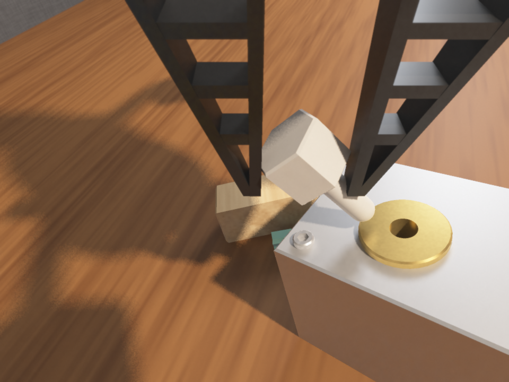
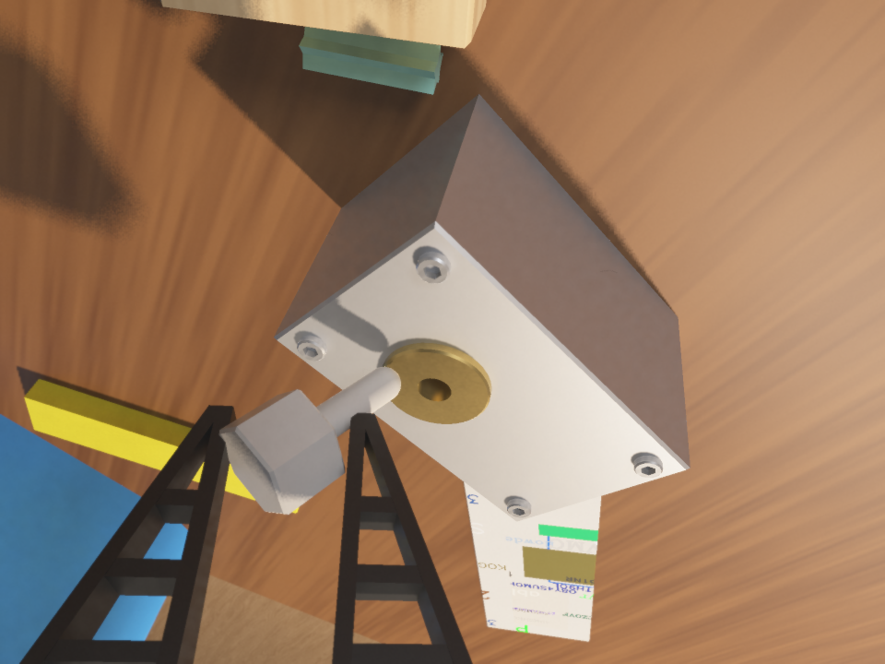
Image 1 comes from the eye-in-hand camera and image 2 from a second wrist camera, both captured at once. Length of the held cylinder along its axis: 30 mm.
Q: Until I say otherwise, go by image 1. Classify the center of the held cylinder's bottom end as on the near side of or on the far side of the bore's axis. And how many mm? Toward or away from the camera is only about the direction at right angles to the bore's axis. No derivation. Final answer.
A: 2.1 mm to the far side

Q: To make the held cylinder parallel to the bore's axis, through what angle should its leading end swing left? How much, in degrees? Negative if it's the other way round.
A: 32

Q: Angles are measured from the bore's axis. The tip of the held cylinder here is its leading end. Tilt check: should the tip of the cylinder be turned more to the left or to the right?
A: left

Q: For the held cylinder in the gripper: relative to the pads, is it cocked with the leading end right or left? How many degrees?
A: 46° right
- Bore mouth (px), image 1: x=403, y=228
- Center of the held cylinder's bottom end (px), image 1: x=369, y=215
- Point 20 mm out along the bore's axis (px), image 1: x=405, y=158
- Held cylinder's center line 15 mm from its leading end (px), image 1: x=328, y=180
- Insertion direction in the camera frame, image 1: [0.22, 0.75, 0.63]
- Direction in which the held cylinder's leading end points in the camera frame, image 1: [0.72, 0.54, 0.44]
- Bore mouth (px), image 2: x=434, y=390
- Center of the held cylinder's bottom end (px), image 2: x=396, y=375
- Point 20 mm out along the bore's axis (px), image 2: x=409, y=484
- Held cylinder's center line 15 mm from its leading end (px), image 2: x=328, y=421
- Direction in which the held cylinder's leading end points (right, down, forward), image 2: [0.69, -0.45, 0.57]
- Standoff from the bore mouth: 2.0 mm
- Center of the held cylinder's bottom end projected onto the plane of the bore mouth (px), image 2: x=398, y=367
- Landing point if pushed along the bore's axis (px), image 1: x=369, y=221
